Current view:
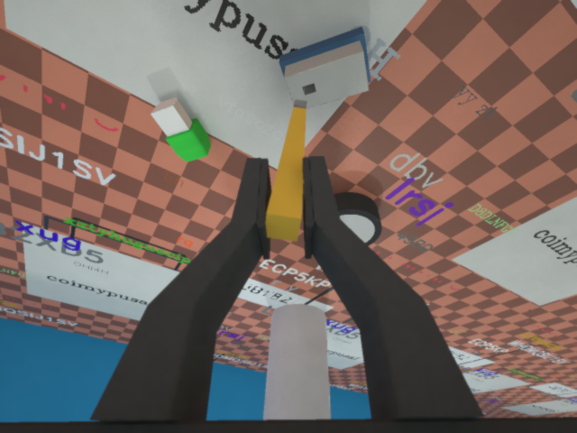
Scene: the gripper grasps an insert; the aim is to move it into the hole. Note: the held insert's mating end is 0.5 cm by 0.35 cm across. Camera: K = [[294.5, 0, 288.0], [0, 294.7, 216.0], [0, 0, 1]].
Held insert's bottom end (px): [300, 102]
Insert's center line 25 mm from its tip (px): [296, 131]
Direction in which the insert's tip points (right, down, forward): [0.09, -0.69, 0.72]
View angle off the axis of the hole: 25 degrees
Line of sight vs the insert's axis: 23 degrees
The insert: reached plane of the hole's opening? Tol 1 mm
No
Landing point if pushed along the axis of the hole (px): [300, 90]
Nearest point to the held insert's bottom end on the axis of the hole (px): [309, 100]
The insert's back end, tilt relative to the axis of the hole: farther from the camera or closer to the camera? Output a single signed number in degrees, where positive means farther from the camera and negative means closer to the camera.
-5
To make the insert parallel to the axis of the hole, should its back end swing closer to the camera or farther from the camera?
Farther
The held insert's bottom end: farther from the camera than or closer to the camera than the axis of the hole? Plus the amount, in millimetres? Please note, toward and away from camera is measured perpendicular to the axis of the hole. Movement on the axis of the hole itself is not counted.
1 mm farther
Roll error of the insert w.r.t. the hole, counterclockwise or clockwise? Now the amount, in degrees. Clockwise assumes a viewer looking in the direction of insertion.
25 degrees clockwise
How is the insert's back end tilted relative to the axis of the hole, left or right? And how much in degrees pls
3 degrees left
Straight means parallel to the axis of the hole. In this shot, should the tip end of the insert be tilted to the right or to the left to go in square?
It should be tilted to the left.
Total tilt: 5 degrees
